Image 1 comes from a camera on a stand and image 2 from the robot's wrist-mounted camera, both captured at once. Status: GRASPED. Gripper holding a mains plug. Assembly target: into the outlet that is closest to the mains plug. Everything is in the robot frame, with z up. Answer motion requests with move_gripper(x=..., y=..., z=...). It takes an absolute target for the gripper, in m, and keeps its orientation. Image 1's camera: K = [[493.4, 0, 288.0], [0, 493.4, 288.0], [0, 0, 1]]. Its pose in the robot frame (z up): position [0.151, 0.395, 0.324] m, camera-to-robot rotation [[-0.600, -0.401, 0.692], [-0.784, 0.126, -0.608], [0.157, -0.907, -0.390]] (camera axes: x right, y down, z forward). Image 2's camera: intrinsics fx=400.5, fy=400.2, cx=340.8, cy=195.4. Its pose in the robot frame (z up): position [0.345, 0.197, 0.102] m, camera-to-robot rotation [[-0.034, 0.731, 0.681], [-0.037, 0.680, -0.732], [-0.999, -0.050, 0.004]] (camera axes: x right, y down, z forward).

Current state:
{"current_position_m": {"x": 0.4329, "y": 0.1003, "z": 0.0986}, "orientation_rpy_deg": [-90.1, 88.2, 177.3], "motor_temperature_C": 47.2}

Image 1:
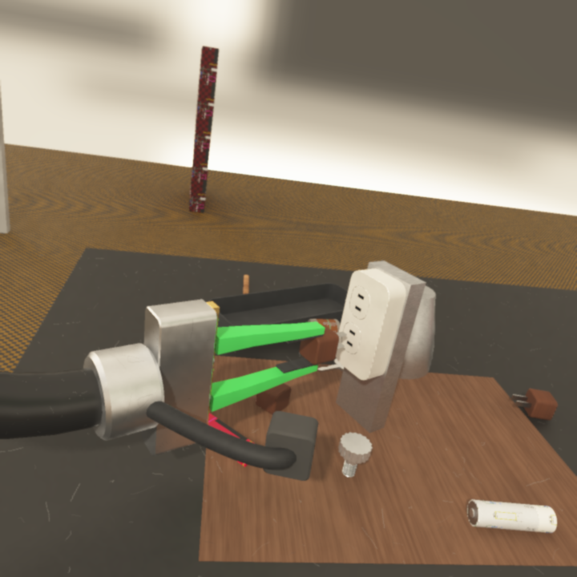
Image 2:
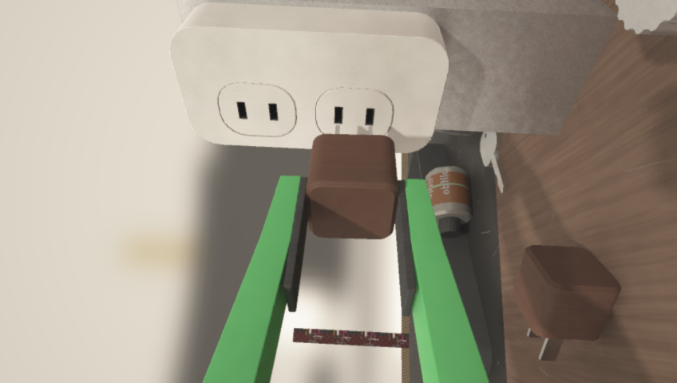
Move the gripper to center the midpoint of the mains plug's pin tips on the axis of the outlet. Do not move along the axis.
move_gripper(x=0.4317, y=0.1004, z=0.0987)
